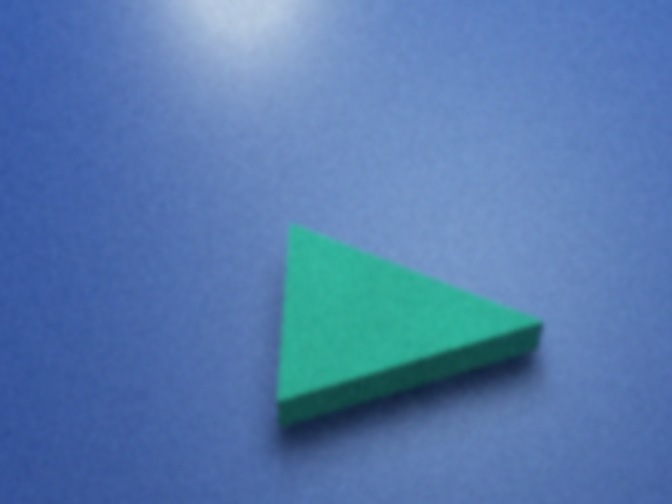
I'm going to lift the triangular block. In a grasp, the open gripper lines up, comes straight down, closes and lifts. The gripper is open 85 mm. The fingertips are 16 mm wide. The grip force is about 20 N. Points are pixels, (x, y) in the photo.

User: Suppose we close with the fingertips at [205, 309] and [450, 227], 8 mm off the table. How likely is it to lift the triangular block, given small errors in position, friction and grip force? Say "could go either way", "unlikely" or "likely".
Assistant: could go either way
